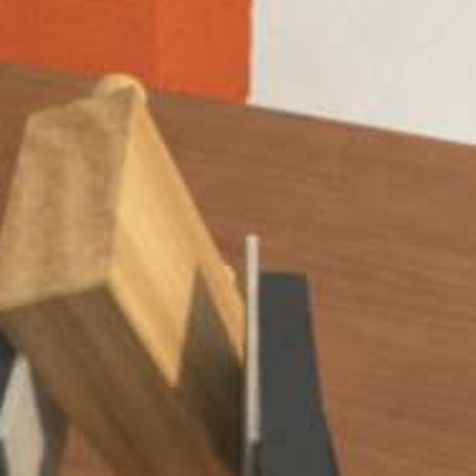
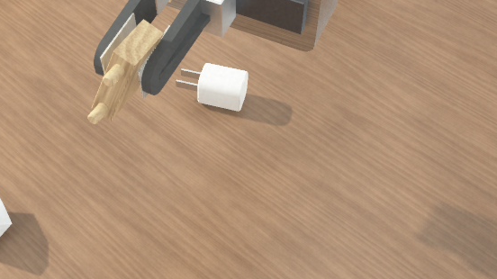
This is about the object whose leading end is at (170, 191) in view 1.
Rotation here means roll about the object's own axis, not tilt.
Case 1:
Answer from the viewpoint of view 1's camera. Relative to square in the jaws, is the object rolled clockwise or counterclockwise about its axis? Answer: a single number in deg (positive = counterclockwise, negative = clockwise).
+20
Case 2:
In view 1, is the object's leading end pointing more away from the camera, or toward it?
Away
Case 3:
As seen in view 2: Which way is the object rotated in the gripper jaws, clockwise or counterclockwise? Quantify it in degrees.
20 degrees clockwise
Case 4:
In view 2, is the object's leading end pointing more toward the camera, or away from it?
Toward
